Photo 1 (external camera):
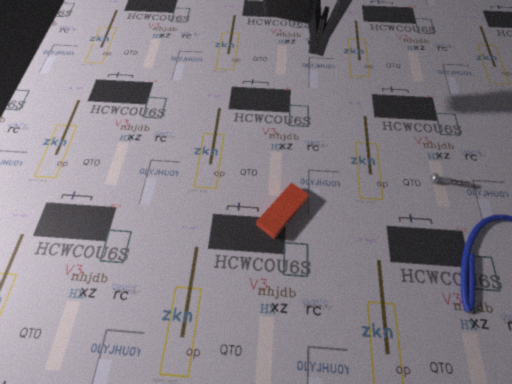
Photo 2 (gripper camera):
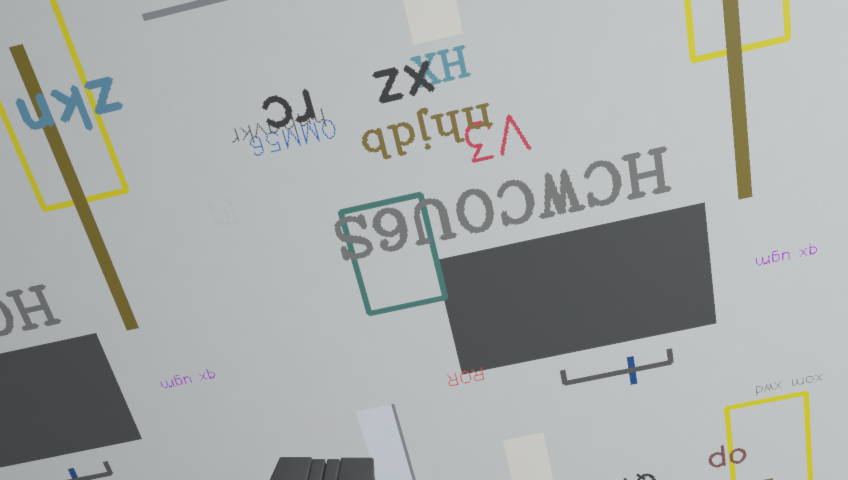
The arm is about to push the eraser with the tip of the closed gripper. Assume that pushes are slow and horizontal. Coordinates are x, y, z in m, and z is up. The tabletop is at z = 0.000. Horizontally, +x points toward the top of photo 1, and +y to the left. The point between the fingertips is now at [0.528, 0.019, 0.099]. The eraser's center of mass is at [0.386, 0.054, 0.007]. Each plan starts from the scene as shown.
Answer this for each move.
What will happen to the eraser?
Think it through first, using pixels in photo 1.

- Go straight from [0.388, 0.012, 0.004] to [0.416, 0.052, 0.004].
Center of mass: [282, 209]
Path: [320, 209] to [283, 186]
Looking along the push, its line passes 0.026 m right of the center of mass.
Pushing on the right turns it counterclockwise.
Answer: It slides, and turns counterclockwise by about 55° (seen from above).

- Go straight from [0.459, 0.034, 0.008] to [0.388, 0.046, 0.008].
Center of mass: [282, 209]
Path: [297, 153] to [290, 208]
Looking along the push, its line passes 0.008 m left of the center of mass.
Pushing on the left turns it clockwise.
Answer: It slides, and turns clockwise by about 15° (seen from above).

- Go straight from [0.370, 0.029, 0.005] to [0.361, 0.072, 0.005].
Center of mass: [282, 209]
Path: [306, 224] to [266, 232]
Looking along the push, its line passes 0.021 m left of the center of mass.
Pushing on the left turns it clockwise.
Answer: It slides, and turns clockwise by about 25° (seen from above).

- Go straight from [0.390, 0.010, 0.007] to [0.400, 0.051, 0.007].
Center of mass: [282, 209]
Path: [323, 206] to [285, 198]
Looking along the push, its line passes 0.014 m right of the center of mass.
Pushing on the right turns it counterclockwise.
Answer: It slides, and turns counterclockwise by about 40° (seen from above).

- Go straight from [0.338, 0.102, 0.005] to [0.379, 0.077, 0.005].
Center of mass: [282, 209]
Path: [237, 253] to [262, 216]
Looking along the push, its line passes 0.015 m left of the center of mass.
Pushing on the left turns it clockwise.
Answer: It slides, and turns clockwise by about 15° (seen from above).
